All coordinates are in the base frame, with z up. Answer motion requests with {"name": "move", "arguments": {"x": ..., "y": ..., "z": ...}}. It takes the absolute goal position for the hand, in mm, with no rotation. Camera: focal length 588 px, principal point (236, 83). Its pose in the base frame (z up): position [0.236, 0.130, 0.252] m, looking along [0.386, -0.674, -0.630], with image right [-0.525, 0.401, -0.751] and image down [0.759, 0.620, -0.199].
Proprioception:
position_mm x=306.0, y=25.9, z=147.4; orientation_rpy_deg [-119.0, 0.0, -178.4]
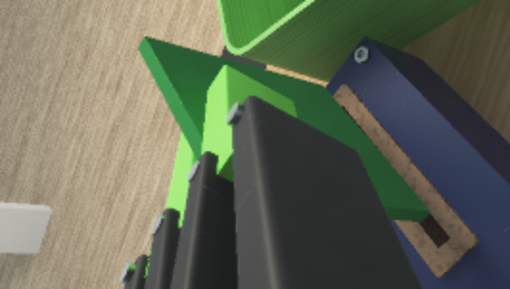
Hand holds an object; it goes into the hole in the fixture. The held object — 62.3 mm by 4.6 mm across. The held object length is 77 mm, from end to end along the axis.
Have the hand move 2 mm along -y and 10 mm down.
{"name": "move", "arguments": {"x": 306.0, "y": 23.9, "z": 137.4}}
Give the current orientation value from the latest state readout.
[-119.0, 0.0, -178.4]
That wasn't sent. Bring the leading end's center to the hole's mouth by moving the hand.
{"name": "move", "arguments": {"x": 310.8, "y": 30.4, "z": 136.4}}
